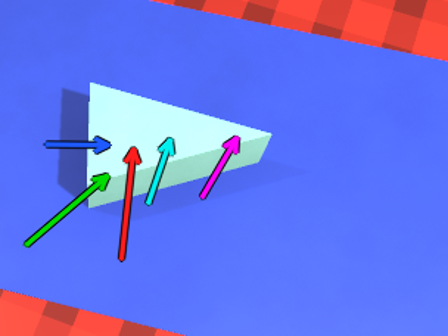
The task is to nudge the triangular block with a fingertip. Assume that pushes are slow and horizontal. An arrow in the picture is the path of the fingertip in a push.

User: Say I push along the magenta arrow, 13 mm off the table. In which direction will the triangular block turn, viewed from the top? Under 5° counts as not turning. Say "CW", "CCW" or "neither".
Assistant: CCW
